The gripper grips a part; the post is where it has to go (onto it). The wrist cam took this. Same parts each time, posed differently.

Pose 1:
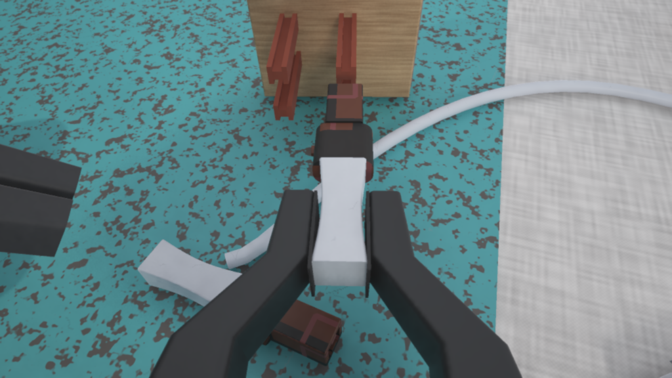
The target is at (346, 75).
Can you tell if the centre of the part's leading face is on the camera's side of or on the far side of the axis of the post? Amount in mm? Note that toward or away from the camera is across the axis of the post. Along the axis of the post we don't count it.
0.0 mm
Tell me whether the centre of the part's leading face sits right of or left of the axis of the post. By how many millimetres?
0.0 mm
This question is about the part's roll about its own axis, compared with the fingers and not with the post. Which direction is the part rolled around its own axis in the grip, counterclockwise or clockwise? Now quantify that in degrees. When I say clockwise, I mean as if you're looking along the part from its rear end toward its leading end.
0 degrees
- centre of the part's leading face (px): (345, 97)
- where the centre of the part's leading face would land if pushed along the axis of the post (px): (346, 75)

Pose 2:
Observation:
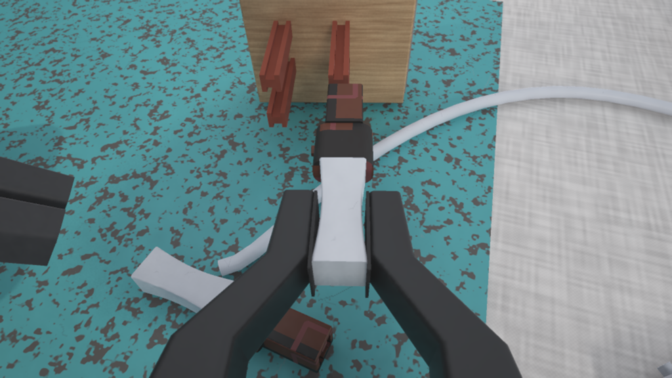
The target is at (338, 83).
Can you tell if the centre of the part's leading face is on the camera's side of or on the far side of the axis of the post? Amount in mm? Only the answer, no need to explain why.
2.6 mm to the camera's side
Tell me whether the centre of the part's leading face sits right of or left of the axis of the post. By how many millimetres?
2.6 mm right
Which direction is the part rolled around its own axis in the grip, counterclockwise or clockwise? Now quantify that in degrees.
0 degrees
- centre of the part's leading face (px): (345, 97)
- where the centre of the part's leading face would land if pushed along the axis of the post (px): (346, 77)

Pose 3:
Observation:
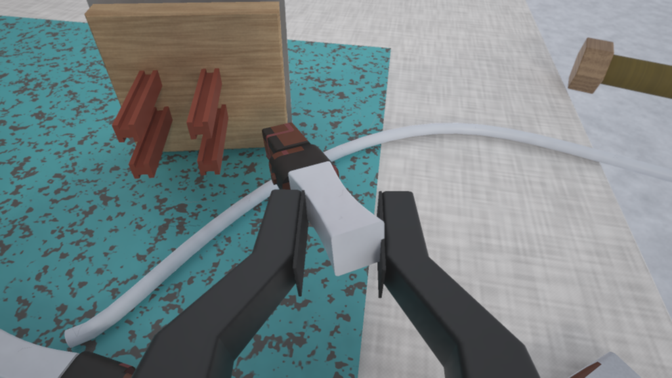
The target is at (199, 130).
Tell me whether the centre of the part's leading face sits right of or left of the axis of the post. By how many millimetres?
27.3 mm right
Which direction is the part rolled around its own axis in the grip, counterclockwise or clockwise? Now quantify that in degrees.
4 degrees counterclockwise
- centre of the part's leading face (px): (279, 139)
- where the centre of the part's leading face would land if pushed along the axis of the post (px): (279, 133)

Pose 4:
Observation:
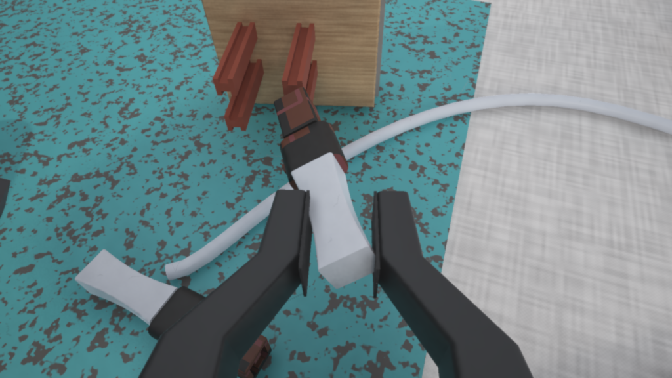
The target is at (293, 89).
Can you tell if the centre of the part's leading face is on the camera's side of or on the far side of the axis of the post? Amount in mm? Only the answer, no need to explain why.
0.6 mm to the camera's side
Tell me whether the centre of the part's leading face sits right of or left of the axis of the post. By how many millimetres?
2.0 mm right
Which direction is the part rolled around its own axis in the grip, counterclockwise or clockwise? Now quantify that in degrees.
22 degrees counterclockwise
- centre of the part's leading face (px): (295, 105)
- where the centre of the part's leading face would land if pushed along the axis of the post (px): (298, 89)

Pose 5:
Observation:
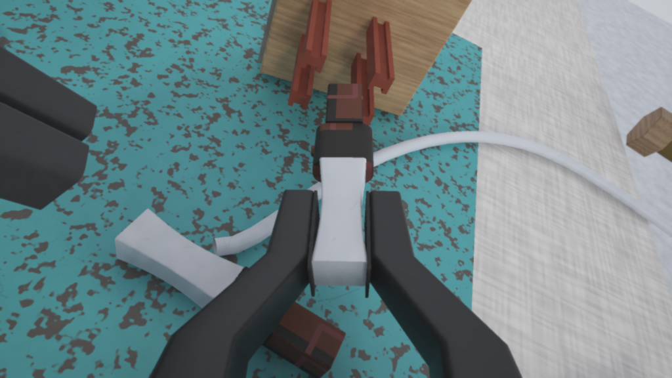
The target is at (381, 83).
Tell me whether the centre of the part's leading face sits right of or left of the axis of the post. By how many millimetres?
12.0 mm left
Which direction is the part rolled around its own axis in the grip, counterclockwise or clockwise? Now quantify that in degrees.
0 degrees
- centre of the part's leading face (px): (345, 97)
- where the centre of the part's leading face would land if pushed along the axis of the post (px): (345, 83)

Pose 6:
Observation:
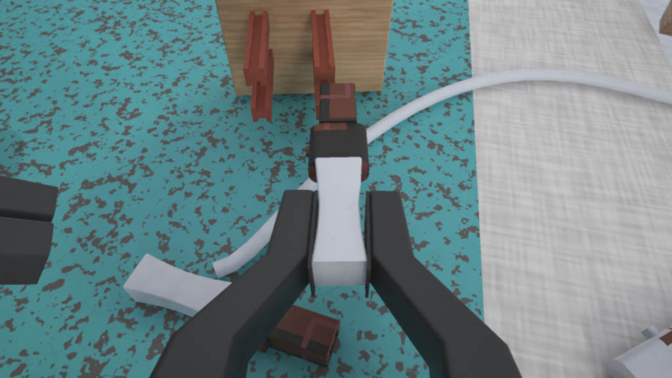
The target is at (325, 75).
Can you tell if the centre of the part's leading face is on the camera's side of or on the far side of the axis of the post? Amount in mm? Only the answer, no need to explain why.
0.6 mm to the far side
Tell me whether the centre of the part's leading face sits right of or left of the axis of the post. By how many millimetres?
3.6 mm right
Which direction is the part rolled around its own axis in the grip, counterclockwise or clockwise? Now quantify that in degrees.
0 degrees
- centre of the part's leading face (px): (337, 97)
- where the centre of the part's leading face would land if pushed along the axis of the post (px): (335, 75)

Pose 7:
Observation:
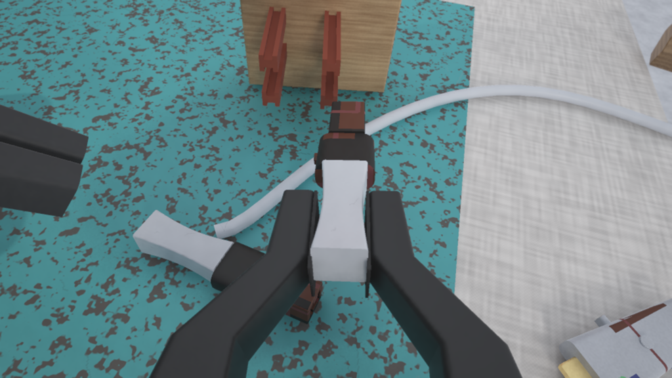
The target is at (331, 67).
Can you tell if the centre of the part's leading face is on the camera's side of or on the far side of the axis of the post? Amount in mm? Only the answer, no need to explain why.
0.6 mm to the far side
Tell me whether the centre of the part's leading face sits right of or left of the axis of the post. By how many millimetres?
6.4 mm right
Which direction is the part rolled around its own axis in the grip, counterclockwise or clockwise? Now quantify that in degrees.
0 degrees
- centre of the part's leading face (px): (348, 115)
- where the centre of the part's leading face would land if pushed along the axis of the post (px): (347, 69)
